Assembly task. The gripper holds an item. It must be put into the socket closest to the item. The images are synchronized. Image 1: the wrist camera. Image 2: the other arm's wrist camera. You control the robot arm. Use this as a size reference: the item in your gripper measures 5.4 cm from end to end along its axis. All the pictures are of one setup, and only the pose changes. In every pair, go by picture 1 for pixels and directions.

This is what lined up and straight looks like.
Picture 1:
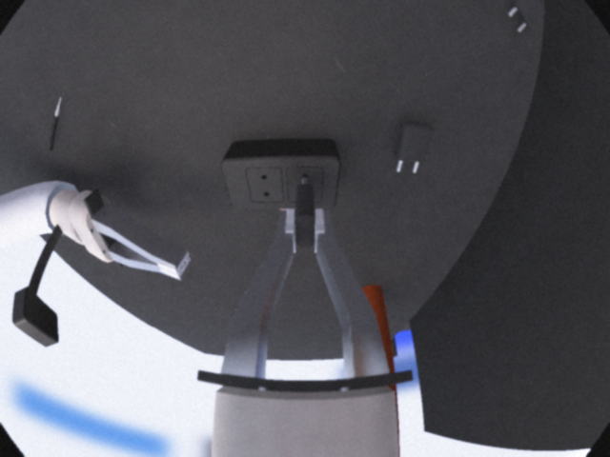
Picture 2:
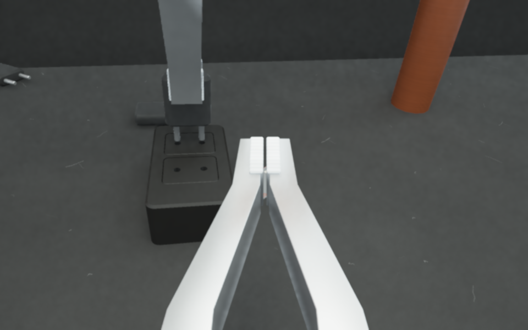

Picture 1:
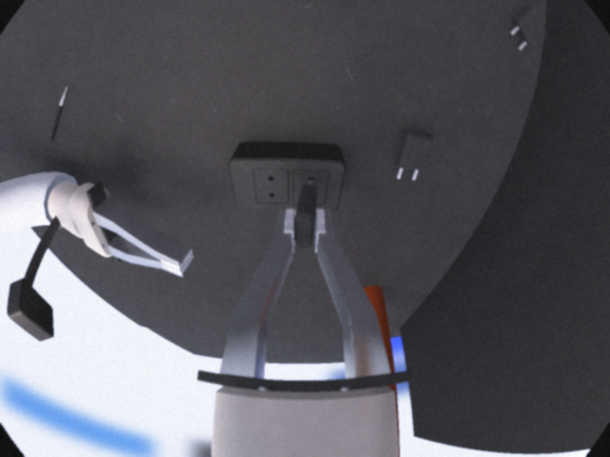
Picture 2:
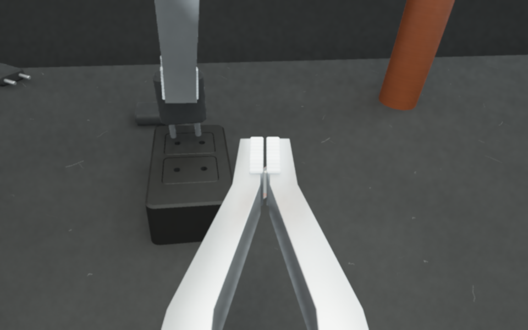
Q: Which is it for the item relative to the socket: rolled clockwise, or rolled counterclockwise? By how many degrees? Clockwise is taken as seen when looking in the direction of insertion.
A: counterclockwise, 1°
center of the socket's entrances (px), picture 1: [310, 188]
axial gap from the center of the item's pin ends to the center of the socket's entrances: 6.5 mm

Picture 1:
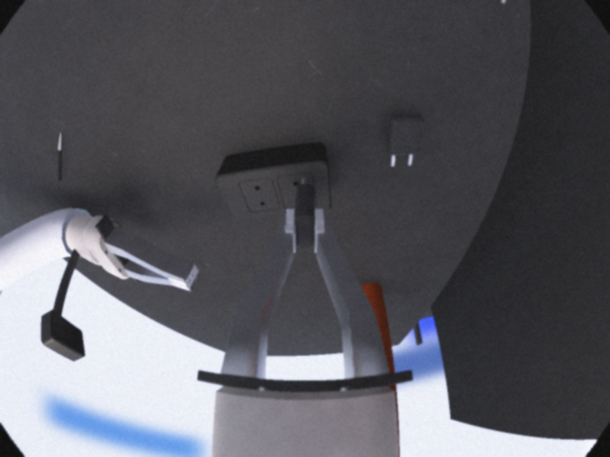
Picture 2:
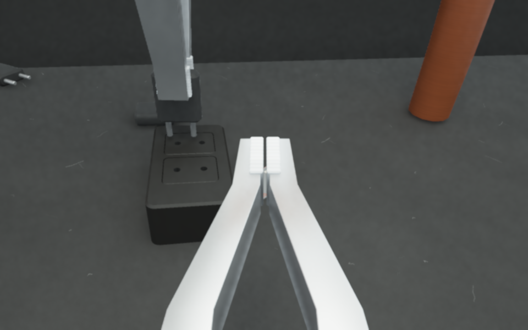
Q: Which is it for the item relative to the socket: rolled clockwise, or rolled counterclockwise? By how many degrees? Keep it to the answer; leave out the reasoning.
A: clockwise, 7°
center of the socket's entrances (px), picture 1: [297, 191]
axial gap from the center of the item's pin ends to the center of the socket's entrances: 2.4 mm
